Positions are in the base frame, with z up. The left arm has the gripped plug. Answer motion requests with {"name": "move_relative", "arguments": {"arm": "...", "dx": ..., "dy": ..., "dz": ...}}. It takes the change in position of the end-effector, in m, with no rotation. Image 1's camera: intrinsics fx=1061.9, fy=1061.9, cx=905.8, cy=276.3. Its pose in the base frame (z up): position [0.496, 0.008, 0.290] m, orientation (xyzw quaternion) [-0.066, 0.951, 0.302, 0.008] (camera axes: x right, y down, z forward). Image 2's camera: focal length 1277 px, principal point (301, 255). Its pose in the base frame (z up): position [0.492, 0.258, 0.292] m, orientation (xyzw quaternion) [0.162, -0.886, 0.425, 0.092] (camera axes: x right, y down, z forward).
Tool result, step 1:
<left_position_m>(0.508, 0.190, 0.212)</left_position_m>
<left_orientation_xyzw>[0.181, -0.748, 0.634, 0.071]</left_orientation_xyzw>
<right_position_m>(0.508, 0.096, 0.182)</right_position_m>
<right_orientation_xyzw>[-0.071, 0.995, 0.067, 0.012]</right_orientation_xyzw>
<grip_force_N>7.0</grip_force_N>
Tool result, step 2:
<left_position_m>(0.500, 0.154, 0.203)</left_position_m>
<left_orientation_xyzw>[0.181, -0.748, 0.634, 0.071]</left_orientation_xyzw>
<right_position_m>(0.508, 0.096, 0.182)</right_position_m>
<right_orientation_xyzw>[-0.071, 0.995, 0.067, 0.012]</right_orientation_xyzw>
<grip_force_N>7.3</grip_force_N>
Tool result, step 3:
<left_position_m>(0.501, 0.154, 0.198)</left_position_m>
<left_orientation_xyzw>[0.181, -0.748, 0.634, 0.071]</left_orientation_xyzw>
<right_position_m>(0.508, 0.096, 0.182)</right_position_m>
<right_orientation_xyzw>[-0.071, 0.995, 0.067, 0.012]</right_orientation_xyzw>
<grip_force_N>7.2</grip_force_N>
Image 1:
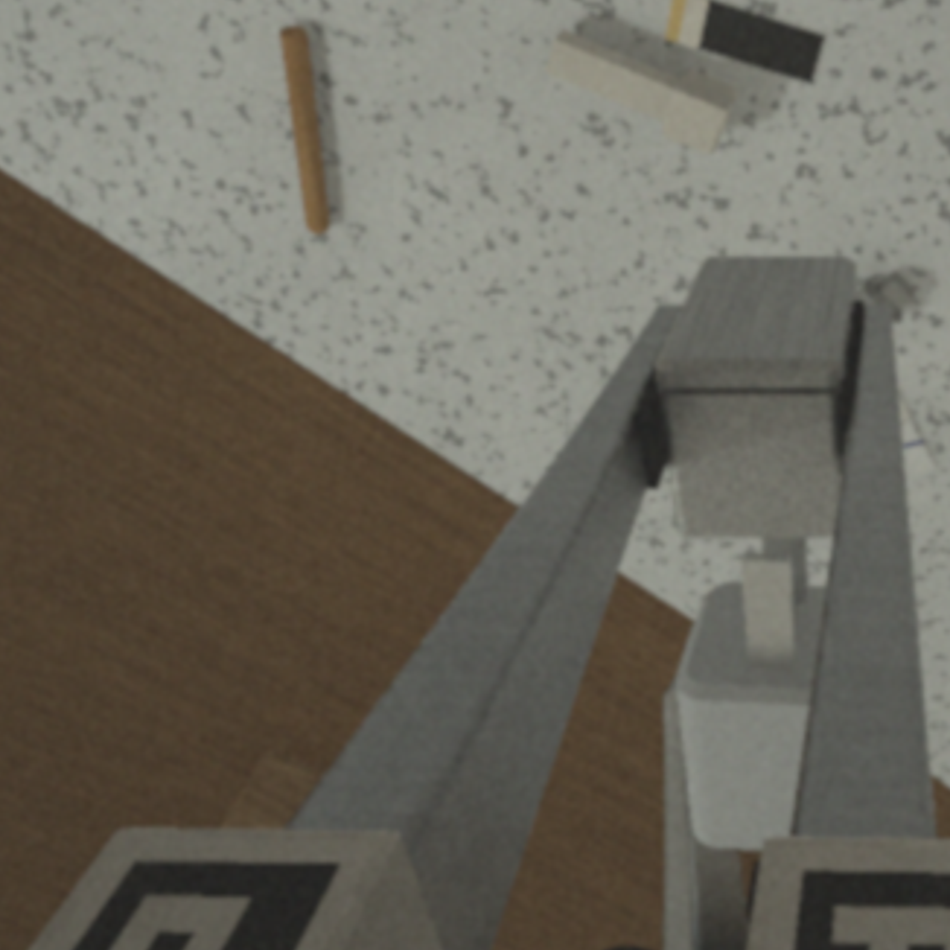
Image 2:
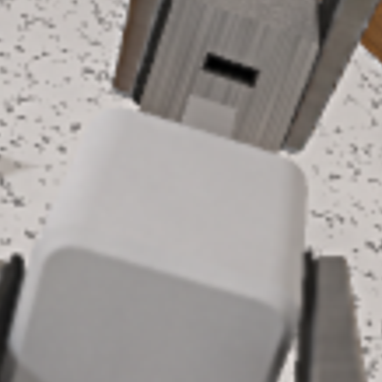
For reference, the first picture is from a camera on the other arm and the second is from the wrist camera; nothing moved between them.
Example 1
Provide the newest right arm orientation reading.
[-0.071, 0.995, 0.067, 0.012]
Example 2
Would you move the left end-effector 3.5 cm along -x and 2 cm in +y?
{"name": "move_relative", "arguments": {"arm": "left", "dx": -0.035, "dy": 0.020, "dz": 0.000}}
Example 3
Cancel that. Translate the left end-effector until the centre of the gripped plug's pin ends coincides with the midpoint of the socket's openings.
{"name": "move_relative", "arguments": {"arm": "left", "dx": 0.000, "dy": -0.011, "dz": -0.001}}
